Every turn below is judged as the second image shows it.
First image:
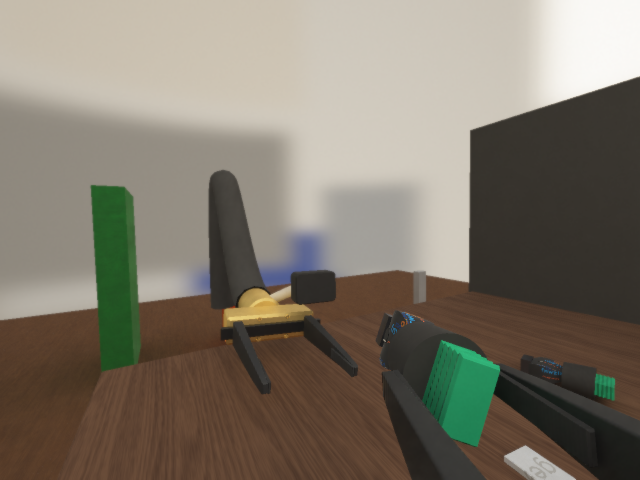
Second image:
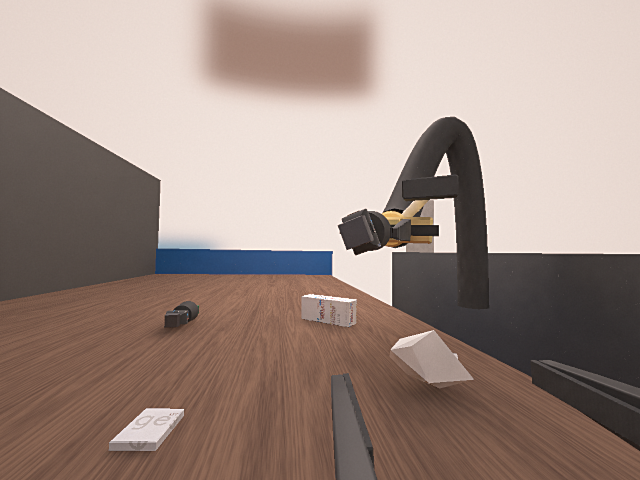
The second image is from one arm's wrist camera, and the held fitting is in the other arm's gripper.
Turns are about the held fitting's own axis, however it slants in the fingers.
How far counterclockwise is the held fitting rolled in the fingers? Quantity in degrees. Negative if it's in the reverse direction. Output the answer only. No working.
22.1
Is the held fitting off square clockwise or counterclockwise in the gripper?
Counterclockwise
